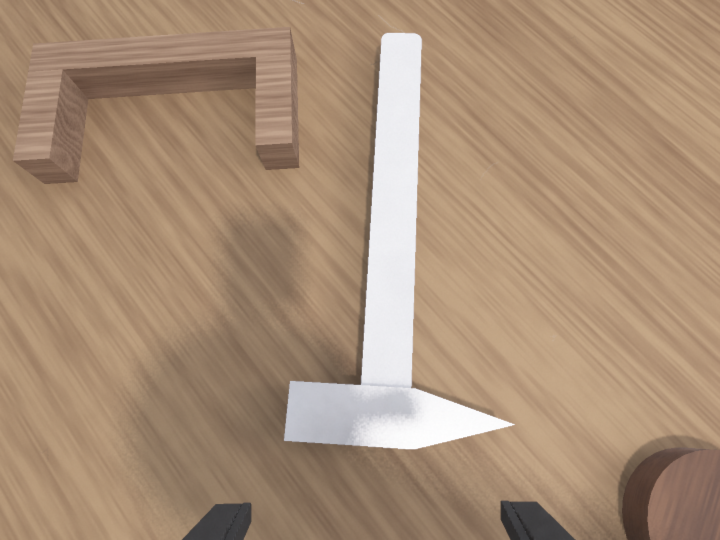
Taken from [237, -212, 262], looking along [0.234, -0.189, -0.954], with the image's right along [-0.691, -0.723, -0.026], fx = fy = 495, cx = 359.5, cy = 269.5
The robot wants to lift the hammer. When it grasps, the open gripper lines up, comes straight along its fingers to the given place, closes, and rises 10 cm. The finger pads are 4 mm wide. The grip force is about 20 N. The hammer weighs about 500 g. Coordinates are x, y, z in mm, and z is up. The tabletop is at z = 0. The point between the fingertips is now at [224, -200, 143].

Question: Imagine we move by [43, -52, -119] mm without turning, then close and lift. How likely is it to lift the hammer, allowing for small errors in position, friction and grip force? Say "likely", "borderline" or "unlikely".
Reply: unlikely

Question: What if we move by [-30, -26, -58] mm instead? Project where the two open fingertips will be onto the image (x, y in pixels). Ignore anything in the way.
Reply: [413, 494] and [580, 493]
